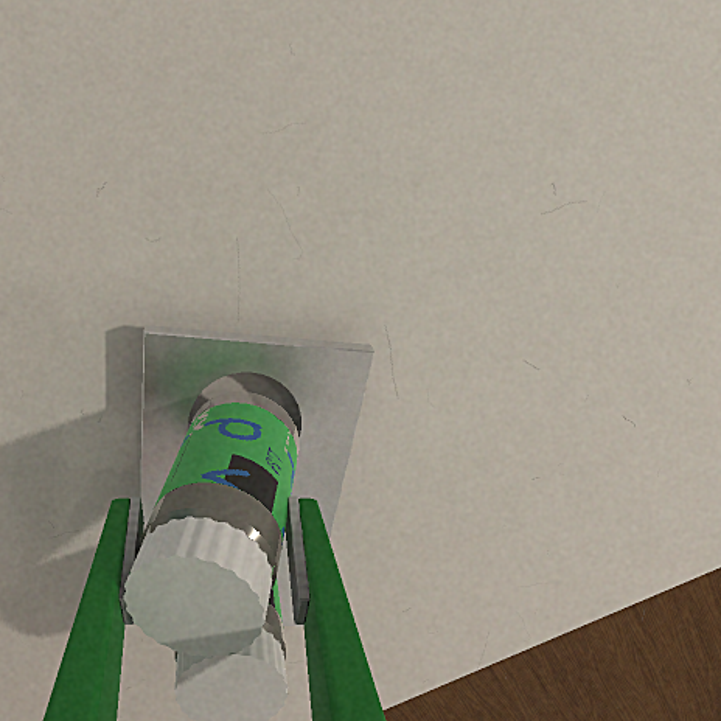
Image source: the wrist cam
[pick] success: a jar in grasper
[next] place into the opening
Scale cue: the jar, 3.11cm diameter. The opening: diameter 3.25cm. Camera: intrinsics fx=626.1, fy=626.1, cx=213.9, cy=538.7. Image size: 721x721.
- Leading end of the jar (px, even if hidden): [244, 438]
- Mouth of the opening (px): [244, 427]
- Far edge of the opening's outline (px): [249, 476]
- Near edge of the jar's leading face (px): [240, 394]
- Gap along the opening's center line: 3 mm
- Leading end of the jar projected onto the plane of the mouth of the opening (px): [244, 433]
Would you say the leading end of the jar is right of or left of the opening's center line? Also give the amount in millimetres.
0 mm
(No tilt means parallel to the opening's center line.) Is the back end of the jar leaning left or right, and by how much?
Left, 12°
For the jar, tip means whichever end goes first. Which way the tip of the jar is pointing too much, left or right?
It points too much to the right.
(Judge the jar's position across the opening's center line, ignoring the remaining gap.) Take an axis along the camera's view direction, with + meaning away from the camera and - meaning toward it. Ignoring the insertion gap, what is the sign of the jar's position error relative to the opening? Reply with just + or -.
+
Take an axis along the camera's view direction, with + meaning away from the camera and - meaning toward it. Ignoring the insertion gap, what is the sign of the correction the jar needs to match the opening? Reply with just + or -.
-
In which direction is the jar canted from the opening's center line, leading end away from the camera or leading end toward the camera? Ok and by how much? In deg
Toward, 4 degrees
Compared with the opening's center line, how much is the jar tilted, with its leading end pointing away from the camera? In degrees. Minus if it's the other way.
-4
